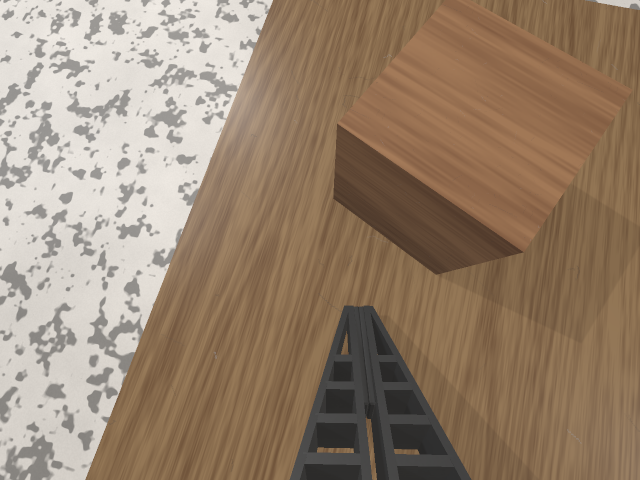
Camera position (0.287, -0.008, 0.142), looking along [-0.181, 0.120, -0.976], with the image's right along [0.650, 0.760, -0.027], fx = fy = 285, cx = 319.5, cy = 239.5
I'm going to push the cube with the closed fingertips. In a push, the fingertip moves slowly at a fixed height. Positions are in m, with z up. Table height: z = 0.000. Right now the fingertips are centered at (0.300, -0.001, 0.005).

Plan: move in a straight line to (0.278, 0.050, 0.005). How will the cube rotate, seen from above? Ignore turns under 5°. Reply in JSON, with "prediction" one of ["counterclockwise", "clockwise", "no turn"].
{"prediction": "no turn"}
